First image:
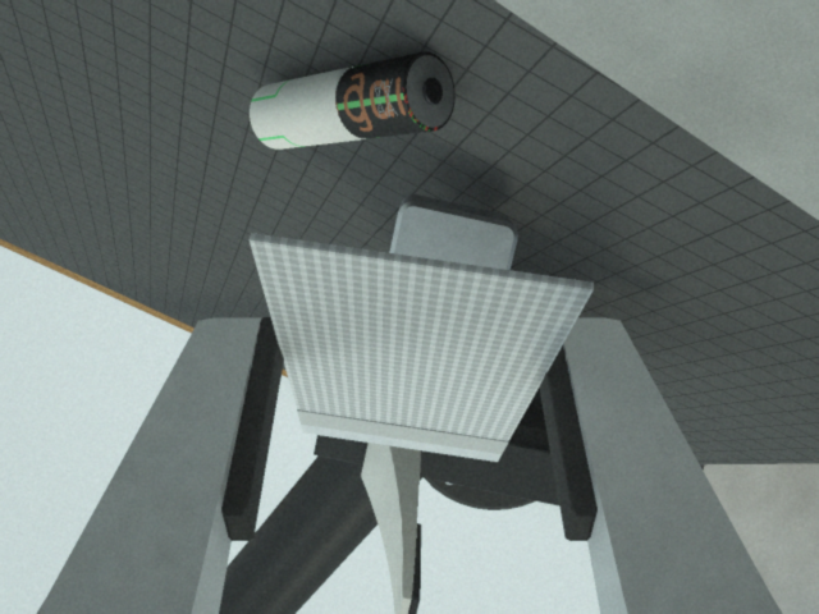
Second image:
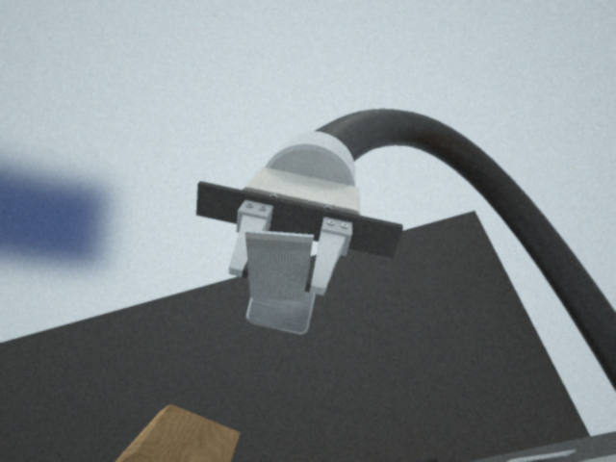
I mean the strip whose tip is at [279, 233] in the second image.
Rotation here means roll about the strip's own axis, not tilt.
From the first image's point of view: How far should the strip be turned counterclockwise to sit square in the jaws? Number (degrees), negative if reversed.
8
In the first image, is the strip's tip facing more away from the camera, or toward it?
away
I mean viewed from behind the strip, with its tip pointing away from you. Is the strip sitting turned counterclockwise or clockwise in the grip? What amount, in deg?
8° clockwise
